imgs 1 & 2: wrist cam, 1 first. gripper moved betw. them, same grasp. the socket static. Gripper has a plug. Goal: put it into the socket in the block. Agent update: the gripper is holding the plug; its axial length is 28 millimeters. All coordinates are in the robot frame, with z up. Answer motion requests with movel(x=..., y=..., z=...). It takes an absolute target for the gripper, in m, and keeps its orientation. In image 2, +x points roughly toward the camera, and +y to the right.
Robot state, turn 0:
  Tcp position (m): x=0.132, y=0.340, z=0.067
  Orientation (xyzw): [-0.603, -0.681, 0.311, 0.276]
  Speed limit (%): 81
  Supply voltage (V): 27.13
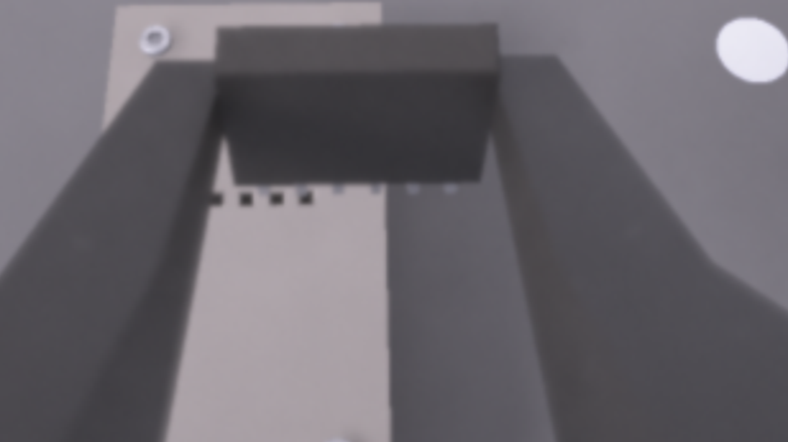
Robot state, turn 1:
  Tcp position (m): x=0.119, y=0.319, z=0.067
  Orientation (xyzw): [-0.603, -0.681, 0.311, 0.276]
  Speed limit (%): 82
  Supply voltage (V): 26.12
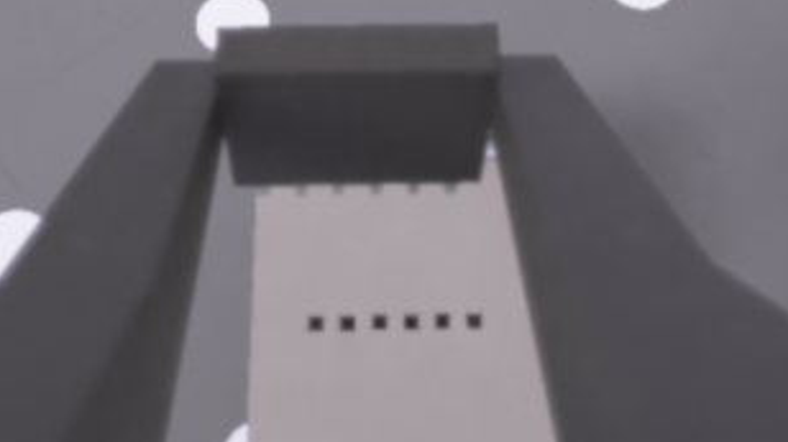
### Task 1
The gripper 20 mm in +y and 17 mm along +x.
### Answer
movel(x=0.136, y=0.339, z=0.067)
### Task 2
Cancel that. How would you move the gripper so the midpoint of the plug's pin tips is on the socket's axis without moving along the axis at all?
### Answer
movel(x=0.122, y=0.323, z=0.067)
